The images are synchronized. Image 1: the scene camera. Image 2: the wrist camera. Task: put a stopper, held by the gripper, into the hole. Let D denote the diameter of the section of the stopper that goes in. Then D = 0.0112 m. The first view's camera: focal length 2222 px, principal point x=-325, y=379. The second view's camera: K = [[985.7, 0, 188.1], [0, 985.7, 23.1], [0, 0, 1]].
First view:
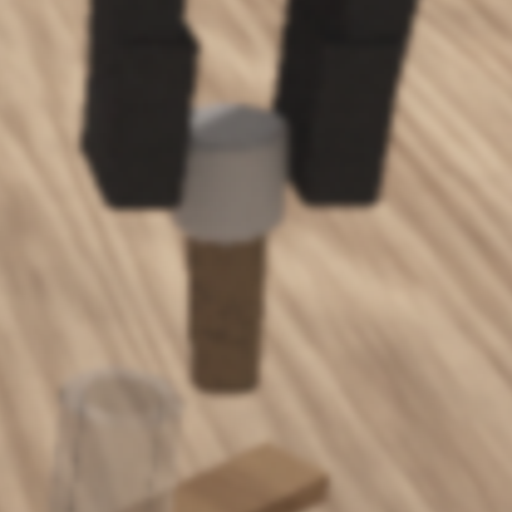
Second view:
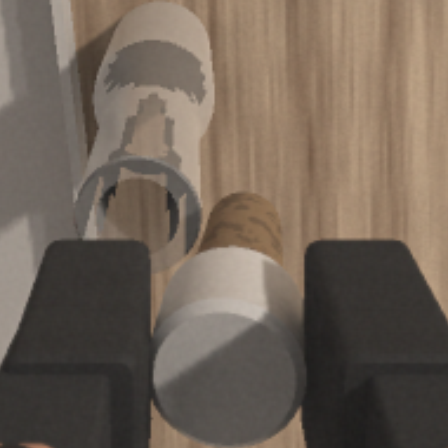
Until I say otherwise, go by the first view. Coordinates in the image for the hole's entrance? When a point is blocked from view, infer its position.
x=122, y=396

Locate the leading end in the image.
x=225, y=380

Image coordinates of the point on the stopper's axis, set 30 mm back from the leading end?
x=227, y=189

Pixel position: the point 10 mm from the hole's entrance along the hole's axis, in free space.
x=128, y=334

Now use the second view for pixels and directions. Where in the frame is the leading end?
x=244, y=227

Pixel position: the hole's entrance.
x=137, y=217

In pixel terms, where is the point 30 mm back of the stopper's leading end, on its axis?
x=230, y=331

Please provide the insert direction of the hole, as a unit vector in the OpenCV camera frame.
[0.00, -0.18, 0.98]

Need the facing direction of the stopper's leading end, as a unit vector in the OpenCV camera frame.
[0.10, -0.16, 0.98]

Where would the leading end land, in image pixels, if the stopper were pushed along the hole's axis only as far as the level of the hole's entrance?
x=243, y=219

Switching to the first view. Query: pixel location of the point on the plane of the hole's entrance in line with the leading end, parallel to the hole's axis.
x=223, y=396

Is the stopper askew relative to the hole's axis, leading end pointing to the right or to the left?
right

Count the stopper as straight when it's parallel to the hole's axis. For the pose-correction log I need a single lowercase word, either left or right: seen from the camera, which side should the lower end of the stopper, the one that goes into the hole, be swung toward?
left

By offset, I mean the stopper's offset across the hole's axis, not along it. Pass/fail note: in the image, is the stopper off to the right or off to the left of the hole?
Off to the right

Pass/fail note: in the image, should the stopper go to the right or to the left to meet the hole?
To the left

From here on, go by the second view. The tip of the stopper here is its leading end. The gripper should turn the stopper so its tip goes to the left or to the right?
So the tip goes to the left.

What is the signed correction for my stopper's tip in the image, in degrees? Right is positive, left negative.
-6°
